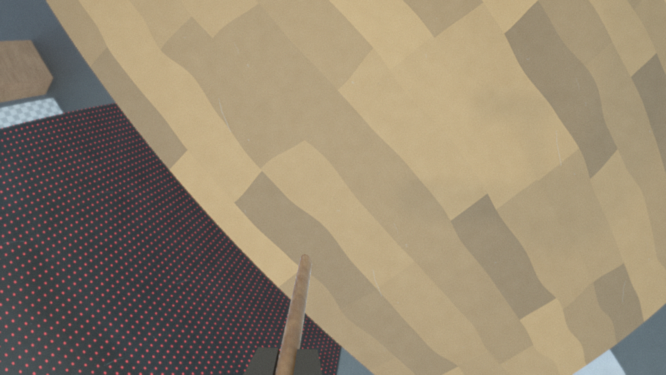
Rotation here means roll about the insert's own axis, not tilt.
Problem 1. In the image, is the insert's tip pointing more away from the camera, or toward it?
Away
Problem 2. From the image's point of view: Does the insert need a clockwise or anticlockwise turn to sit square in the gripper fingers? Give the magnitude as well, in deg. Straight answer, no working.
5° clockwise
